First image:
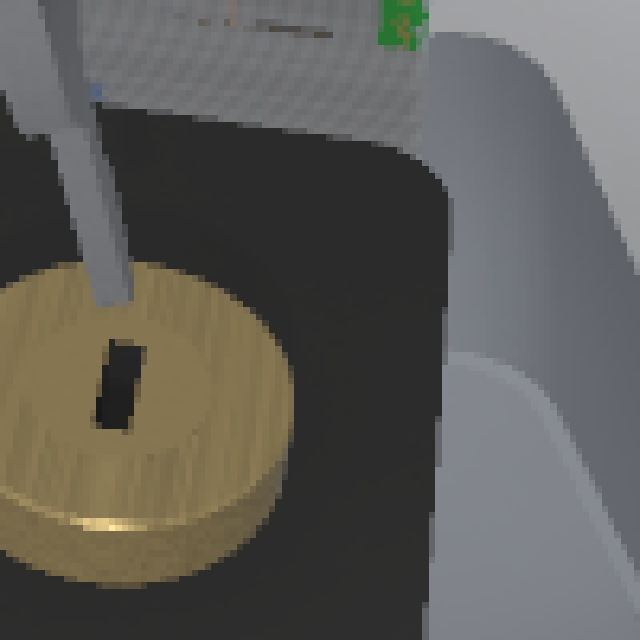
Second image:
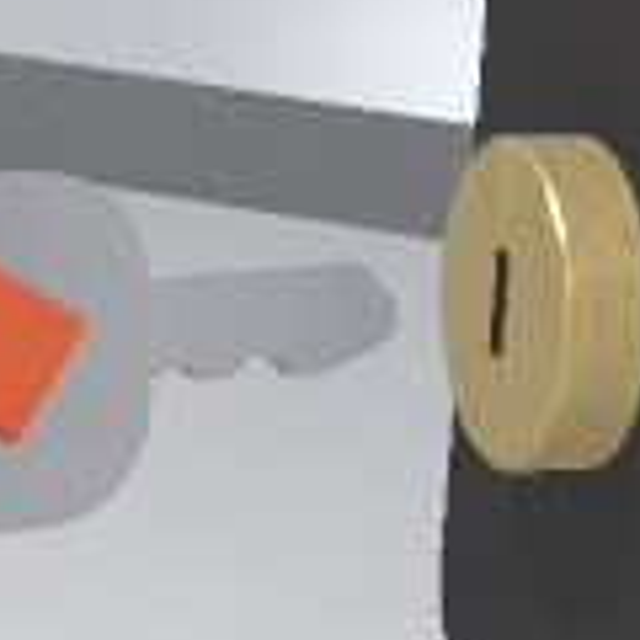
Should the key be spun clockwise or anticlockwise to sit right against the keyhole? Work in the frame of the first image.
clockwise
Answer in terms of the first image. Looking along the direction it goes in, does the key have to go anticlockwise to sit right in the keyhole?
No
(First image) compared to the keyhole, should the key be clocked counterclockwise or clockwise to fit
clockwise
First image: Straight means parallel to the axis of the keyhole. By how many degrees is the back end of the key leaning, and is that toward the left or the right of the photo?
14°, toward the left.
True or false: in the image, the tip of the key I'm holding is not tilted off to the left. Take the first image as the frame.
True
